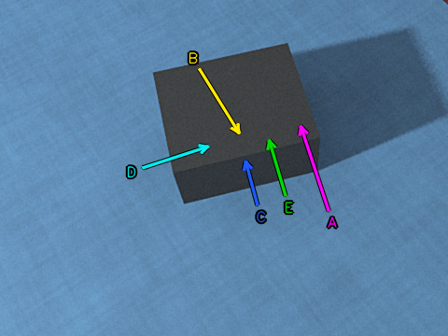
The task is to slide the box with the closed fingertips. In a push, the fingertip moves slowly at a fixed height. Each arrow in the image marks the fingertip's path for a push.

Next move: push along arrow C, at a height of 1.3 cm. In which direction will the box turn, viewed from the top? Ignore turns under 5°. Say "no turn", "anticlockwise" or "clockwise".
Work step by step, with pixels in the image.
The push goes from (257, 204) to (245, 161).
In the image, it goes mostly up.
The center of mass is at (236, 122). Projected to the push's height, it's at (237, 131).
The push's line passes through the center of mass.
Pushing up, through the center of mass, slides it with almost no turn.
Answer: no turn
